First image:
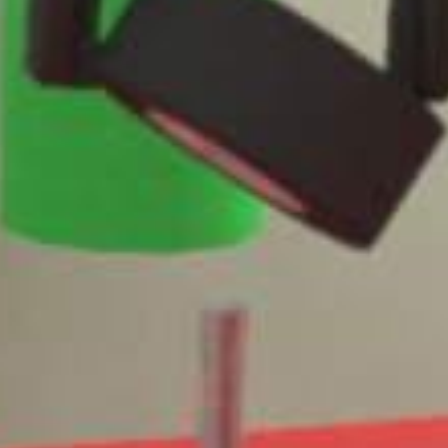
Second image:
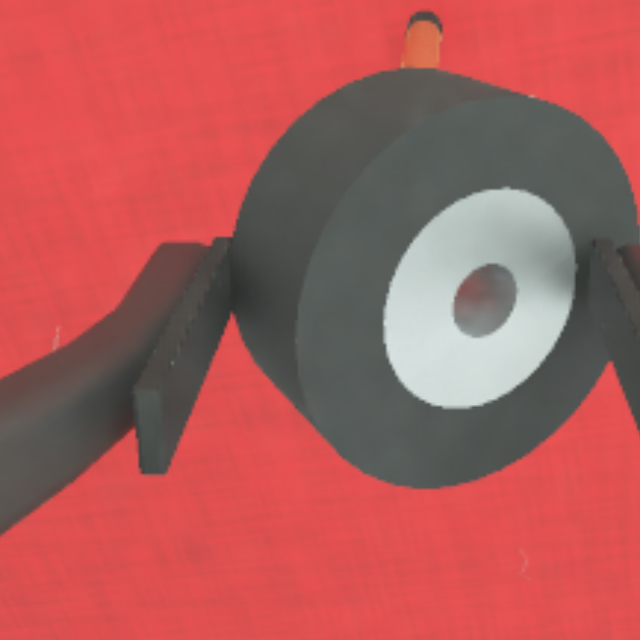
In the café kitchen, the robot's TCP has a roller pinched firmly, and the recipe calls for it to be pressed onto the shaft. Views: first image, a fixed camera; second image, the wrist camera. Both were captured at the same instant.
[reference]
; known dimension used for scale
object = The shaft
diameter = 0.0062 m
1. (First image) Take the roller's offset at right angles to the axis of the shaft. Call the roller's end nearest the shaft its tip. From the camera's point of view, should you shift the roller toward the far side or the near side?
The near side
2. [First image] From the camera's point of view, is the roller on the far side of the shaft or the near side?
The far side
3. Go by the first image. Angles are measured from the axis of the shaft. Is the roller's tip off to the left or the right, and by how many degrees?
The left, 30°
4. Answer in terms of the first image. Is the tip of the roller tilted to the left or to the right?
The tip is tilted to the left.
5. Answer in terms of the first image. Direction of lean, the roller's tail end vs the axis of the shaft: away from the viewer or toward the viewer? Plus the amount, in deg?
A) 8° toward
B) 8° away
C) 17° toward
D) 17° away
D
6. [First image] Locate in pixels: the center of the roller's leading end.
(226, 162)
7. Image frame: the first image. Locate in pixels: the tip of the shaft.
(224, 305)
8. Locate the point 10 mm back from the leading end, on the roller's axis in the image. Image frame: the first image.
(268, 97)
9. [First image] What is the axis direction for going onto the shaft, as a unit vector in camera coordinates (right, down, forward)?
[-0.03, 0.96, 0.27]
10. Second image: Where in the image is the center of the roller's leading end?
(398, 246)
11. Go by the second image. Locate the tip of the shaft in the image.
(402, 209)
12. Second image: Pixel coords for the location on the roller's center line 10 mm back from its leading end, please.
(441, 273)
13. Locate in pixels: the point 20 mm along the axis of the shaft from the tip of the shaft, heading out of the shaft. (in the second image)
(392, 284)
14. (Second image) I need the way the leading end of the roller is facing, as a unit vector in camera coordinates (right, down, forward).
[-0.51, -0.28, 0.81]
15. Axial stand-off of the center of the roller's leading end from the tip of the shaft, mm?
18.1 mm
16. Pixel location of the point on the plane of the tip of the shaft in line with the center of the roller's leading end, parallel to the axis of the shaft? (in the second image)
(405, 182)
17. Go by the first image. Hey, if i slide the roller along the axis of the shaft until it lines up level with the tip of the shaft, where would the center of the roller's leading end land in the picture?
(221, 298)
